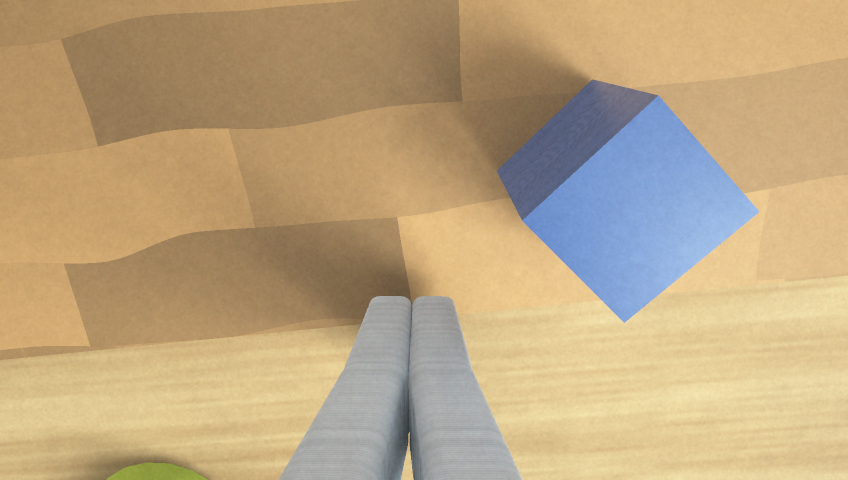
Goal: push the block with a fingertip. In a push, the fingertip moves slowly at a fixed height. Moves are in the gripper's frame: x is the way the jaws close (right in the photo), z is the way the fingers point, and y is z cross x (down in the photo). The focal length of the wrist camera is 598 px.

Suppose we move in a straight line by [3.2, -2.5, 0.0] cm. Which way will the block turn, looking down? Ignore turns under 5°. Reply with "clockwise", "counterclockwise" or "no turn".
counterclockwise
